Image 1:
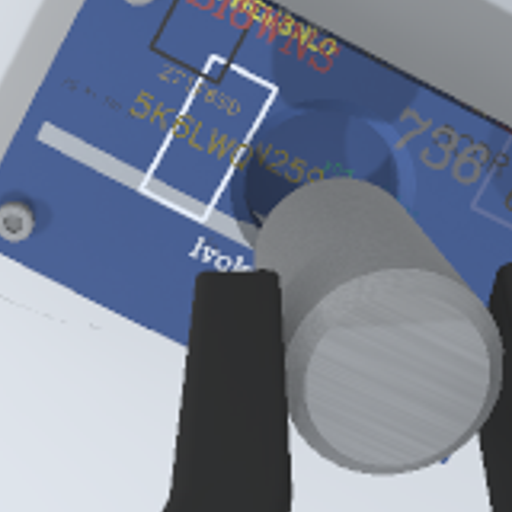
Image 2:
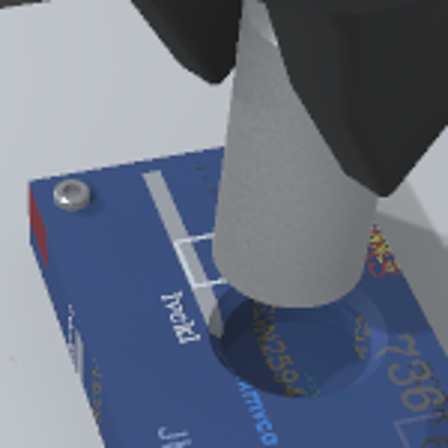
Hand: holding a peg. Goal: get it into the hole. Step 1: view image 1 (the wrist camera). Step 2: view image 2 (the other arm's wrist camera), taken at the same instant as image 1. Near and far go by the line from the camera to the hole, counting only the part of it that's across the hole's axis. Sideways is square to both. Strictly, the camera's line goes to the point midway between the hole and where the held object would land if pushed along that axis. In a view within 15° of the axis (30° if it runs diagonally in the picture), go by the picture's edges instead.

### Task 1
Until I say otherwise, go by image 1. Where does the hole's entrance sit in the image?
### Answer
x=323, y=190

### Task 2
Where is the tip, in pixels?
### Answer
x=335, y=254

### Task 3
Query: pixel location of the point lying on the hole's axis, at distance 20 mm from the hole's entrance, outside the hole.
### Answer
x=340, y=233

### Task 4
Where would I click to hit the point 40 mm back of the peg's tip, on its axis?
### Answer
x=391, y=369

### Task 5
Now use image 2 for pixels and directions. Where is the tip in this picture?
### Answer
x=286, y=264

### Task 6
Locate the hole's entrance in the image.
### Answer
x=297, y=331

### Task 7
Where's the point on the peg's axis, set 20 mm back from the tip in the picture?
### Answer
x=305, y=149

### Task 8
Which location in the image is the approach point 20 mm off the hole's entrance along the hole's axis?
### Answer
x=309, y=229

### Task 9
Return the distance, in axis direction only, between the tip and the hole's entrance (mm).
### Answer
16.0 mm

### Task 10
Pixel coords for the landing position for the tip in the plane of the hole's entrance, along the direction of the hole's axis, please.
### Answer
x=277, y=345

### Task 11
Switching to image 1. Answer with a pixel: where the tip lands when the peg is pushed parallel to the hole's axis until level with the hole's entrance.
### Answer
x=322, y=218

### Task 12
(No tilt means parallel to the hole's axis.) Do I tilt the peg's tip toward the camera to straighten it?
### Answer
Yes.

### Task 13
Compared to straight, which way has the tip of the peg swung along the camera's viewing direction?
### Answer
Away from the camera

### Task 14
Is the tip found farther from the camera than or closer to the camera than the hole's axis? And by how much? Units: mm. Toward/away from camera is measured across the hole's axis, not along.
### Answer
farther, 3.8 mm

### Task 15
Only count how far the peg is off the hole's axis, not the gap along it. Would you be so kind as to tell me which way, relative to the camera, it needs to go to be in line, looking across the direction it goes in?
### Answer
Toward the camera

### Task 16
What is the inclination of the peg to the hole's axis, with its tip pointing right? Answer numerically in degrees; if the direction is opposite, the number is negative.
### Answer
-2

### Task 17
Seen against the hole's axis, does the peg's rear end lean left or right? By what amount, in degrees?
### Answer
right, 2°
